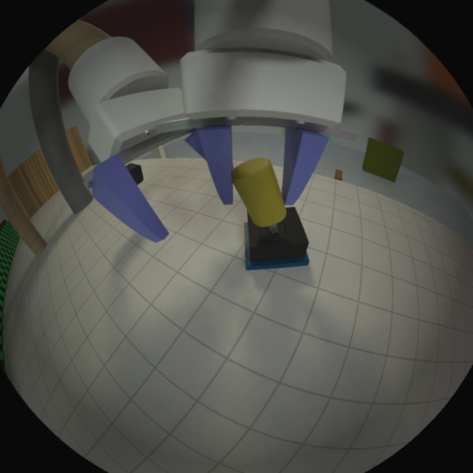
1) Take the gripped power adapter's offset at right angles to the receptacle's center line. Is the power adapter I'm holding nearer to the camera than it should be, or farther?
It's nearer than it should be.
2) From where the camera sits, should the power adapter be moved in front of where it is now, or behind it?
behind
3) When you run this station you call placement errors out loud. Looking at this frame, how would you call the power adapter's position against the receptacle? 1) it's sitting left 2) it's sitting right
2
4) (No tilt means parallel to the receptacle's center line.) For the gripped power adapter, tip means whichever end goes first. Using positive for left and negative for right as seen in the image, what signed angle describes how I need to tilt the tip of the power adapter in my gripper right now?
17°
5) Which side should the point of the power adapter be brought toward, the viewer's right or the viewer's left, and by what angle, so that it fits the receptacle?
The viewer's left, 17°
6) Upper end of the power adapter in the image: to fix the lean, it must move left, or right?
right
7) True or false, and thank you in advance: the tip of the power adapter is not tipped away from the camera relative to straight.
False
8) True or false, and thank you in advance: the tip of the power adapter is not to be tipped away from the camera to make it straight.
True
